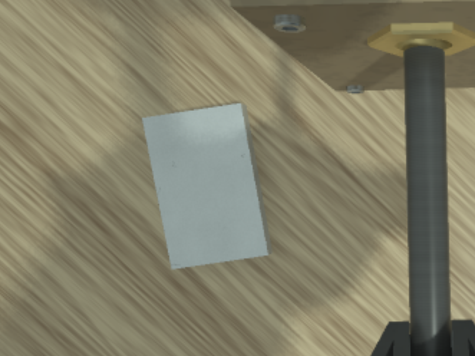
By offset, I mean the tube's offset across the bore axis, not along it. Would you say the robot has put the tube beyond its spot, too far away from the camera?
Yes
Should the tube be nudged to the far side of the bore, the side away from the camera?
No
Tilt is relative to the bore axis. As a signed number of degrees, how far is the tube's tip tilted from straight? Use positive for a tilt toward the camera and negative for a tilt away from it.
-6°
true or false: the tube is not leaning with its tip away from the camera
false
